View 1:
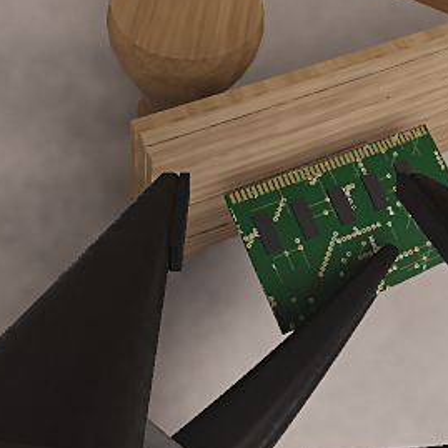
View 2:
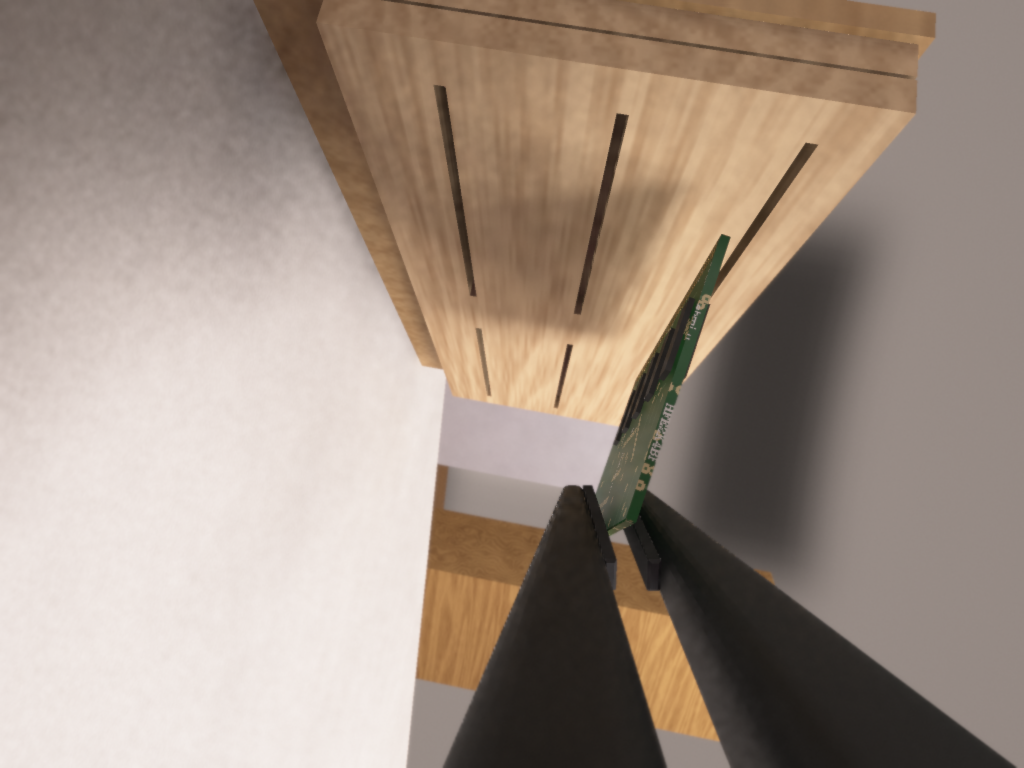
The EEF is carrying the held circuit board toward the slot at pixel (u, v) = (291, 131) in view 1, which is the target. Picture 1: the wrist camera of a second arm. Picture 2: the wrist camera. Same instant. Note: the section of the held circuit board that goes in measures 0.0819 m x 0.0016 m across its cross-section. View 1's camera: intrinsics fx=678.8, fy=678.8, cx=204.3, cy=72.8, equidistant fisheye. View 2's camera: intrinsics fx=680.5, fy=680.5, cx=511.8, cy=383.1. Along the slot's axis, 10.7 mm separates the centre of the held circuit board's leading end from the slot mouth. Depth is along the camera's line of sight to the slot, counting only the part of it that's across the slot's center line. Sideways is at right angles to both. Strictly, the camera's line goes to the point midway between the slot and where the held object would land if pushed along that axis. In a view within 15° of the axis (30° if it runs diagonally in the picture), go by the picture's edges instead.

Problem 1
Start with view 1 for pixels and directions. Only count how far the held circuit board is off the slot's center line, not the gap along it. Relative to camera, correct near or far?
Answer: Near
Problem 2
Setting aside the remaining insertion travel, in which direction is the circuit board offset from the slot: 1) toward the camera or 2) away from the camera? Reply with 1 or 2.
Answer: 2
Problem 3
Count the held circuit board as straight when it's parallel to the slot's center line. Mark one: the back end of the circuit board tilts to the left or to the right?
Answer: left
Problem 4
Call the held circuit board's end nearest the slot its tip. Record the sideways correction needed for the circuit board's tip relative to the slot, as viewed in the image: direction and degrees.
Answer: Left, 6°
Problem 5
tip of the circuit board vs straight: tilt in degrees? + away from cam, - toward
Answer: -9°
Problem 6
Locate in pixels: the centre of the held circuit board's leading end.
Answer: (331, 158)
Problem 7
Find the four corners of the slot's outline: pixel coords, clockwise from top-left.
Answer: (183, 166), (386, 97), (384, 100), (183, 169)
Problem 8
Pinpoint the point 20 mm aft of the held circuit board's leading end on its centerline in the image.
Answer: (355, 209)
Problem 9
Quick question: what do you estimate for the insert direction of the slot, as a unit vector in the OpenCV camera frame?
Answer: [-0.40, -0.73, 0.55]
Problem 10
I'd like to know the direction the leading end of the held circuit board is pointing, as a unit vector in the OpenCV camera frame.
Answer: [-0.36, -0.84, 0.41]
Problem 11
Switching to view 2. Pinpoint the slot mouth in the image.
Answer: (729, 264)
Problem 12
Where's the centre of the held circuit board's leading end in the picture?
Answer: (671, 326)
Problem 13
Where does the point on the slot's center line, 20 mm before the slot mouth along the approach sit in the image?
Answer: (719, 355)
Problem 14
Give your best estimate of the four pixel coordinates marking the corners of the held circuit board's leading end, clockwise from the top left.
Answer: (718, 238), (727, 241), (642, 378), (637, 376)
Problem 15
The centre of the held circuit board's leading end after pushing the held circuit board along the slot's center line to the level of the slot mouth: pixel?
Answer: (676, 282)
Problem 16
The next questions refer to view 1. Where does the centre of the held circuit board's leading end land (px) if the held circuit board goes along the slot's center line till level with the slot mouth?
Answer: (316, 134)
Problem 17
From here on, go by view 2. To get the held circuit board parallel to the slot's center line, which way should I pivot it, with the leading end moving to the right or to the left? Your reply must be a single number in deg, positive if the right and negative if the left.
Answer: -10
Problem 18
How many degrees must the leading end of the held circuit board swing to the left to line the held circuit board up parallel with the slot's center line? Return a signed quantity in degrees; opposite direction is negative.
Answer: 10
